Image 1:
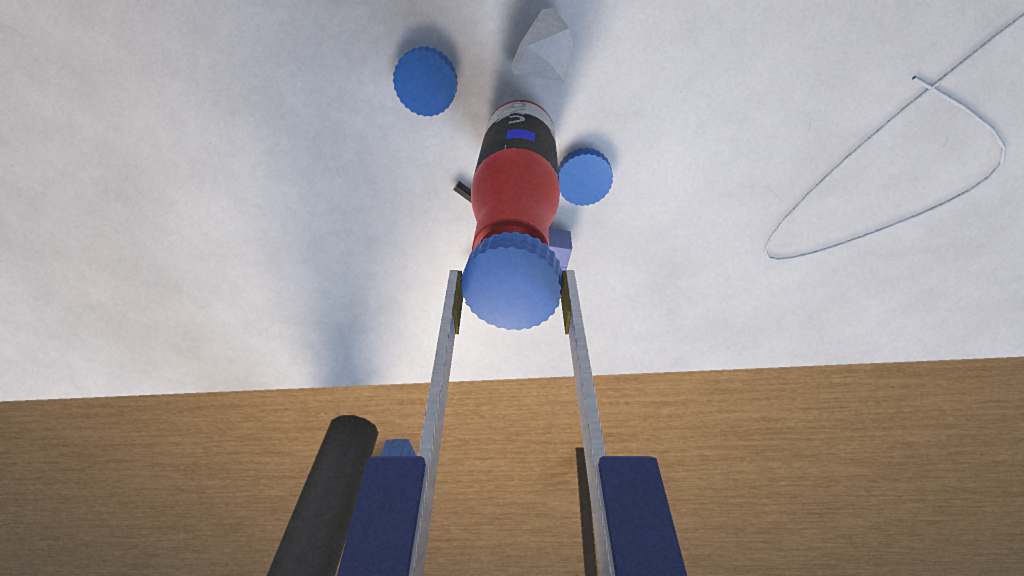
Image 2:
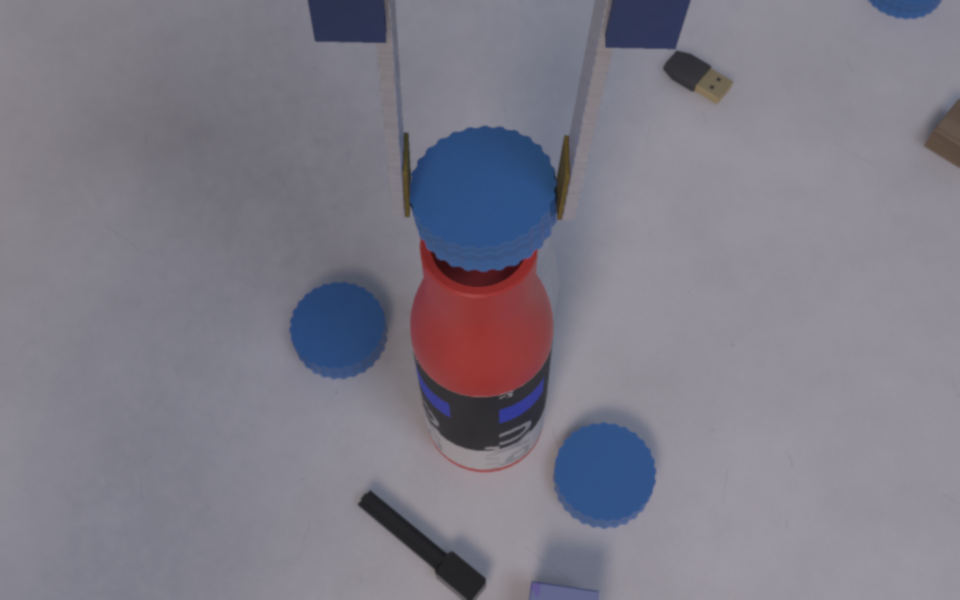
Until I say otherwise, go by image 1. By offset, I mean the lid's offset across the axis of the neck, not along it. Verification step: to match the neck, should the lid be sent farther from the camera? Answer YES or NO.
YES
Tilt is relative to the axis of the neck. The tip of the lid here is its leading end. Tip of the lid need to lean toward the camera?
Yes
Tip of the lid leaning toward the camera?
No
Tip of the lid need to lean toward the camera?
Yes
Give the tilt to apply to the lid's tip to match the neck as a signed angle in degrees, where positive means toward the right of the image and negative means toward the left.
-4.8°
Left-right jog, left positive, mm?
2.2 mm
